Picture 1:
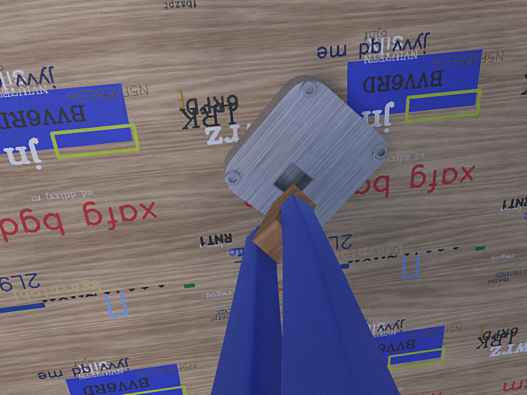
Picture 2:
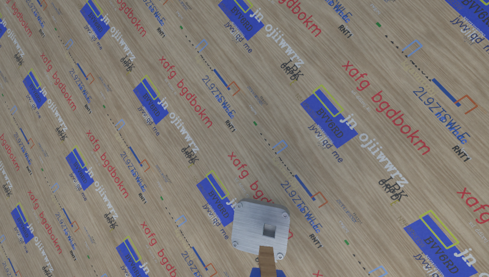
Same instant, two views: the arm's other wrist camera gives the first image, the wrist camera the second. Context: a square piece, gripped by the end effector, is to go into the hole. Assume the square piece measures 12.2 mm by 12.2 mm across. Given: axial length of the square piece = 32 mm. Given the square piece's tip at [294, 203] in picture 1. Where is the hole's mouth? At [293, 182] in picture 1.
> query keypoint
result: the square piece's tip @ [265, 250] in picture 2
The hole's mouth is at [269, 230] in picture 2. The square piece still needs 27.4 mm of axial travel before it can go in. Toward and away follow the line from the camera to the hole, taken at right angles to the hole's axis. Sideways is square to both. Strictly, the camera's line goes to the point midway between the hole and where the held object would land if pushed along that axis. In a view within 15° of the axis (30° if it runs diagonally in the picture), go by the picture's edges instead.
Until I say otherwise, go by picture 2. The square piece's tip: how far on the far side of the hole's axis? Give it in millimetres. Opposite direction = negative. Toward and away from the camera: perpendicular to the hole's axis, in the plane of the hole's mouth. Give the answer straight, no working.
6
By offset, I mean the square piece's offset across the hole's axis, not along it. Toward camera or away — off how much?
6 mm away from the camera.
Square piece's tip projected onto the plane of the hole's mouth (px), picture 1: [282, 175]
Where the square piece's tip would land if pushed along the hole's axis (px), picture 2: [268, 236]
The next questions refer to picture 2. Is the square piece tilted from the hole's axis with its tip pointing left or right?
Left
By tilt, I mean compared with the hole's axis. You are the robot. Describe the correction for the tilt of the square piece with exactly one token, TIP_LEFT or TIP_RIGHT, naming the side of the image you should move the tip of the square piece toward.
TIP_RIGHT
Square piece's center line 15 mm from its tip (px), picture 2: [266, 265]
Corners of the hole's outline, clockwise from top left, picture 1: [292, 164], [312, 180], [294, 200], [273, 185]
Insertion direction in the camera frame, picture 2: [0.25, 0.00, 0.97]
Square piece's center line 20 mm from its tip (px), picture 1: [283, 227]
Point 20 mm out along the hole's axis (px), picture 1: [302, 202]
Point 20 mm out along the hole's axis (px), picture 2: [266, 240]
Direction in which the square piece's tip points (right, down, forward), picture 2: [0.04, -0.31, 0.95]
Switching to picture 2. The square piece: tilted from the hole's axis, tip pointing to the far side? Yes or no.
No
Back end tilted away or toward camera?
away
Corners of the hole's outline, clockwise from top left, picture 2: [263, 223], [275, 226], [274, 238], [262, 235]
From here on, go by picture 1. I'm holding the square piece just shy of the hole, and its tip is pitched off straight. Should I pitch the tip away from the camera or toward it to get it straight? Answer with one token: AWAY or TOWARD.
TOWARD
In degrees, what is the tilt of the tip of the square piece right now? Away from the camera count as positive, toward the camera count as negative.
+10°
